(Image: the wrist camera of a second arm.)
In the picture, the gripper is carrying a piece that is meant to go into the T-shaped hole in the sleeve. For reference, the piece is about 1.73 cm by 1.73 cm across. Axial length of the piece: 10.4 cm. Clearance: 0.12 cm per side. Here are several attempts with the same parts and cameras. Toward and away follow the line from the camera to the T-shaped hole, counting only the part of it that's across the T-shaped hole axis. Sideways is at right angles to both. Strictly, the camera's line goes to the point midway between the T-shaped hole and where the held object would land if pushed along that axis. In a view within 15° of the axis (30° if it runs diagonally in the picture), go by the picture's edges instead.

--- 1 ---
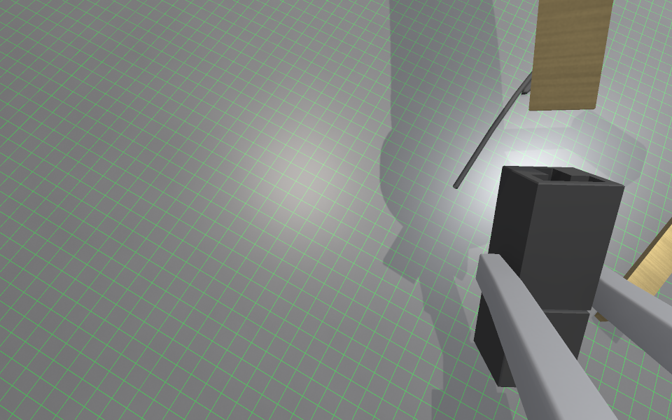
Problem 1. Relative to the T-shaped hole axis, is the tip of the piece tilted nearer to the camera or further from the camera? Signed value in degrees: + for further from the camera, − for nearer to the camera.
10
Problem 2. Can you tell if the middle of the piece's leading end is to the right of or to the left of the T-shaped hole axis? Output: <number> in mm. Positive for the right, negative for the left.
-4
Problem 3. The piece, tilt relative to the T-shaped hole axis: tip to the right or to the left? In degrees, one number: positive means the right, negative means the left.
4

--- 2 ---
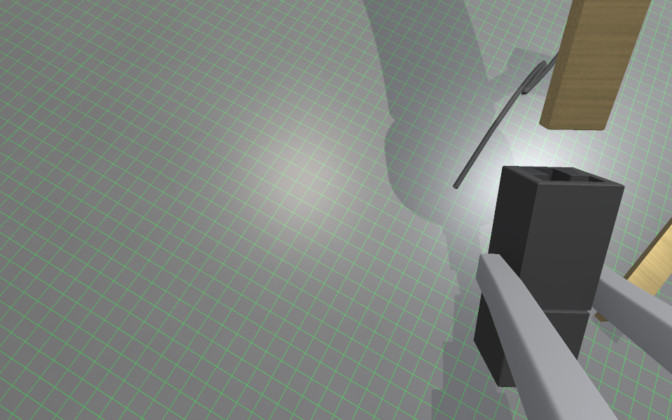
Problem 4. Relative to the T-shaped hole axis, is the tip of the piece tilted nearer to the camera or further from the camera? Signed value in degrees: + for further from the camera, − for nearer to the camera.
9
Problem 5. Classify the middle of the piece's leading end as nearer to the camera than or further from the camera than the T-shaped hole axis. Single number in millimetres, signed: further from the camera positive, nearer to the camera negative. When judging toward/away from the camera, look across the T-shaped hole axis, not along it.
1
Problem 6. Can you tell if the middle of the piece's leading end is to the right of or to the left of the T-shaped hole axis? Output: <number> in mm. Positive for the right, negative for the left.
-2
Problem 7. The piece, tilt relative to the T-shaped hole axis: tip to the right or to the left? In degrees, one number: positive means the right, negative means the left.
-5

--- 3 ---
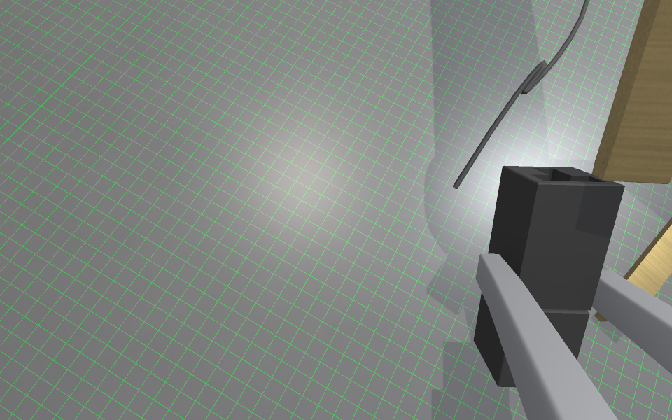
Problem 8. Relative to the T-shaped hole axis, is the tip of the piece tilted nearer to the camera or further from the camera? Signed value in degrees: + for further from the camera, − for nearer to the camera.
4
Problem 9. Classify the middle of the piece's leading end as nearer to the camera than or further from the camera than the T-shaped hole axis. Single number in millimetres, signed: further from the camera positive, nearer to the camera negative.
-6
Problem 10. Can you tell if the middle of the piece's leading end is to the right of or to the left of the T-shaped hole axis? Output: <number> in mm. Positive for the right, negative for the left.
16
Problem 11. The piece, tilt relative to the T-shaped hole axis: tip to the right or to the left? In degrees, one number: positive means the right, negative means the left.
-3

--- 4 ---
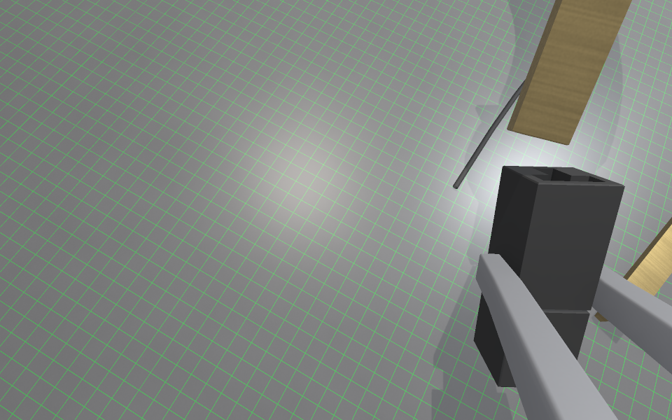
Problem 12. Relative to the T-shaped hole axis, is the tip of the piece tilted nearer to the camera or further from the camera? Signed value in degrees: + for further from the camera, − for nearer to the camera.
-7
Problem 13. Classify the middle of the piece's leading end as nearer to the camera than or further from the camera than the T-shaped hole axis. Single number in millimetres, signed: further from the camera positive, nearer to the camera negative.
-6
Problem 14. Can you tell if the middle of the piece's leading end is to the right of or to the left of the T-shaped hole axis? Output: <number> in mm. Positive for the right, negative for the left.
-10
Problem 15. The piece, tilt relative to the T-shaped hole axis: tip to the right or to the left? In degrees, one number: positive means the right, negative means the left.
-11

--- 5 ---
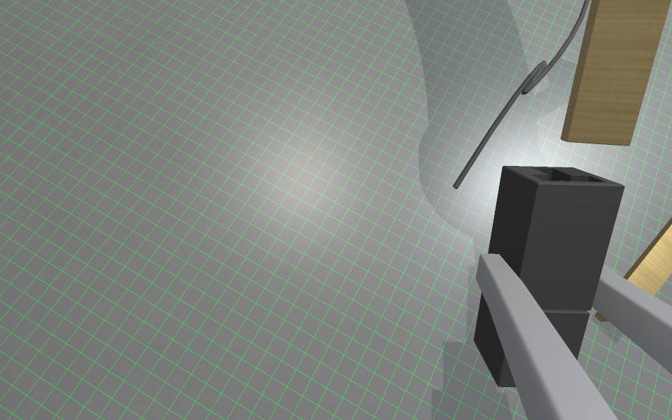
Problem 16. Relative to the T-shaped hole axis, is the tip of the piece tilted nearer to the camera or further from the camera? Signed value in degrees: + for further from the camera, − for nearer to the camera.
-1
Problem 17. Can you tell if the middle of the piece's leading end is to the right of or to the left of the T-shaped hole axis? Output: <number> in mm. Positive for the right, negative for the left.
6
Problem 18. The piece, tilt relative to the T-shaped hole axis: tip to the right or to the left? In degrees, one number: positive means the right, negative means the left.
-1

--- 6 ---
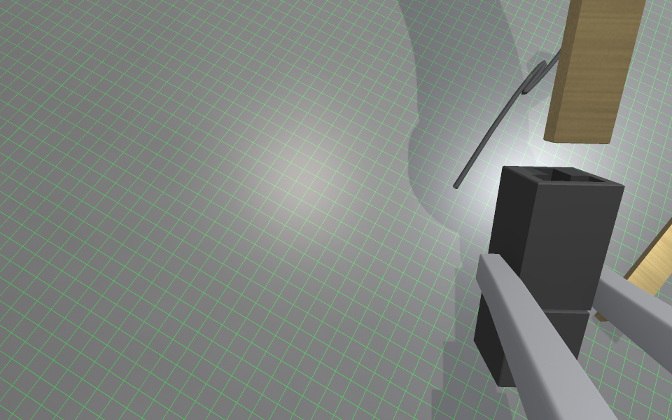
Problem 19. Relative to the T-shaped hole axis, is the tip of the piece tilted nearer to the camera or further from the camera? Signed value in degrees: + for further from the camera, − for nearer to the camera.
0
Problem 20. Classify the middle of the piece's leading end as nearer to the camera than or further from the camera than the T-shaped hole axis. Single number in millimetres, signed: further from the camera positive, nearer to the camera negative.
0
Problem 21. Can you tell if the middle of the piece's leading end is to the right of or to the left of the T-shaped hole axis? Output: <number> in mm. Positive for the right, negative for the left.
0
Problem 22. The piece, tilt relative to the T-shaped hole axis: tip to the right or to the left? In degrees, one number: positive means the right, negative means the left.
0

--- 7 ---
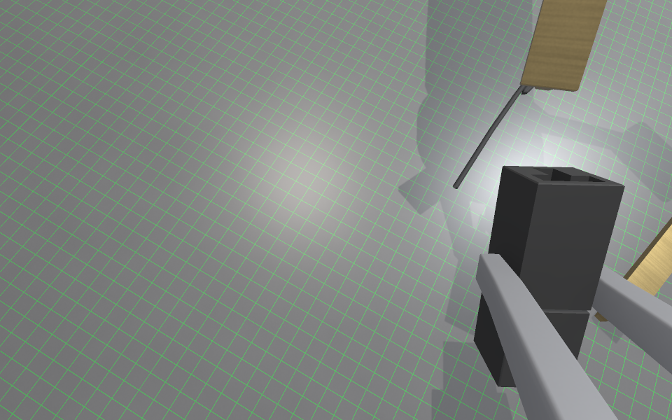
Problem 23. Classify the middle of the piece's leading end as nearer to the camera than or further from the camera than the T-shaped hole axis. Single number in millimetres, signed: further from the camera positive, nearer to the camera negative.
12
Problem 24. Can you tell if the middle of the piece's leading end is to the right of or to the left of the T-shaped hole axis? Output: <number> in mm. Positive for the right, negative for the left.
-9
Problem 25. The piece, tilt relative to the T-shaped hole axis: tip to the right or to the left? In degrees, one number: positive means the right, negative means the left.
-6

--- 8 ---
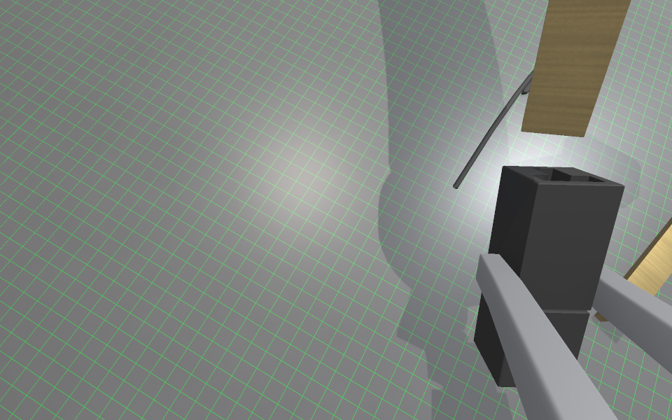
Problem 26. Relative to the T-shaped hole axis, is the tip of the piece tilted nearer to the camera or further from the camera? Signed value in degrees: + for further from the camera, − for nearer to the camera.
23
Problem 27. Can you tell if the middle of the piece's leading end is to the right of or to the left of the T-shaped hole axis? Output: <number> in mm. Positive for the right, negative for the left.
-5
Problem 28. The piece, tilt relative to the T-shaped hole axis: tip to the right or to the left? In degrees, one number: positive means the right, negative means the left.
-4
